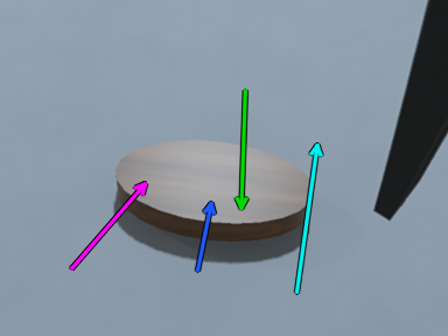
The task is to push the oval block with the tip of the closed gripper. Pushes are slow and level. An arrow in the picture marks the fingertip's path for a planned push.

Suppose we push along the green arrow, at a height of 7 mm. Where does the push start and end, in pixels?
From (245, 90) to (241, 207)

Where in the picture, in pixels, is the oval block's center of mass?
(213, 190)

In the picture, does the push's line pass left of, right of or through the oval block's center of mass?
Right of it

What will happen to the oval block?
It slides, and turns clockwise by about 35° (seen from above).
